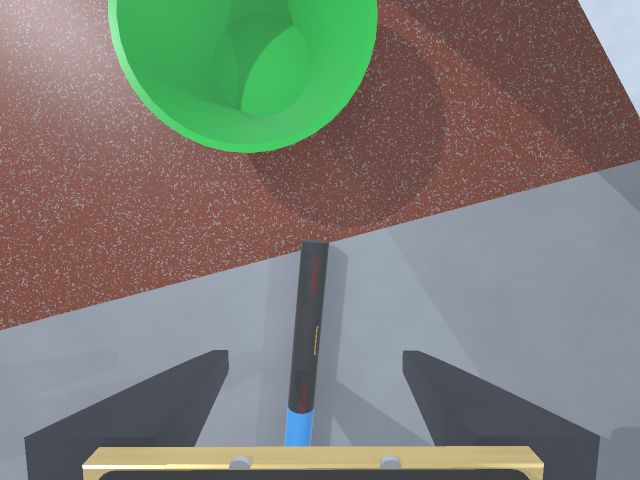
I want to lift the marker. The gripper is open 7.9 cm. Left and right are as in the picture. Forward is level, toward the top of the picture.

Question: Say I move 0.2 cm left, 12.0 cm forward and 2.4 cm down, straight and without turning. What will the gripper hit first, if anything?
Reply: The bowl
